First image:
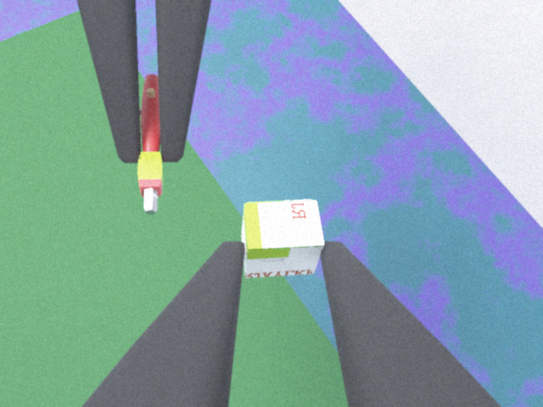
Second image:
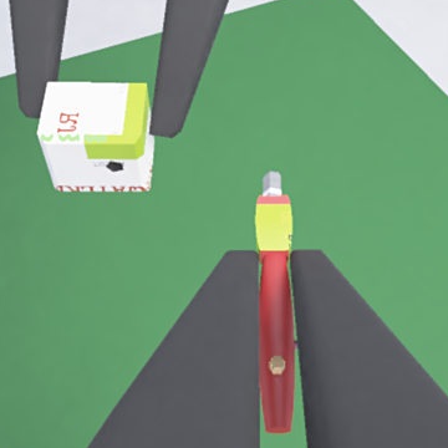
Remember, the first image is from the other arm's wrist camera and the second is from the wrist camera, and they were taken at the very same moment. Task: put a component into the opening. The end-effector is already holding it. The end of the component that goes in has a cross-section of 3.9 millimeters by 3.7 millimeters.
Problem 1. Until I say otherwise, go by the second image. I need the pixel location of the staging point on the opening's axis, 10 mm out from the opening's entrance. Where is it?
(110, 204)

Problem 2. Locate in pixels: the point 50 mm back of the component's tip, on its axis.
(277, 398)

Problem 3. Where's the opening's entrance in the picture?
(114, 166)

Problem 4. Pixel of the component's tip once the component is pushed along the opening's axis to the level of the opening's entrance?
(272, 166)

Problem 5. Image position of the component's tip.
(272, 175)

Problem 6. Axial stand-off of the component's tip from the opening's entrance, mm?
2.5 mm

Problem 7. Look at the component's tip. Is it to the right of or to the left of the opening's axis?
right

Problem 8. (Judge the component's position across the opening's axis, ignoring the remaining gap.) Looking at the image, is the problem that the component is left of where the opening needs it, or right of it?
It's right of it.

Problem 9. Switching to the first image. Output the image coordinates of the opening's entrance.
(263, 215)

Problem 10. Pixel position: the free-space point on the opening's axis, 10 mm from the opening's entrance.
(260, 187)

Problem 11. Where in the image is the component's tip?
(150, 212)

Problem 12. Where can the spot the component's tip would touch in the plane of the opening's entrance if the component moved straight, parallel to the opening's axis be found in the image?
(150, 219)

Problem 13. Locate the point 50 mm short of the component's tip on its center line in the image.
(151, 89)

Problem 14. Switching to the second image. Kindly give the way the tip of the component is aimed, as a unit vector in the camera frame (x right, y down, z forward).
[-0.02, -0.80, 0.59]

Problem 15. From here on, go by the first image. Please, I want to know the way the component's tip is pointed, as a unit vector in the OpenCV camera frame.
[0.11, 0.85, -0.52]
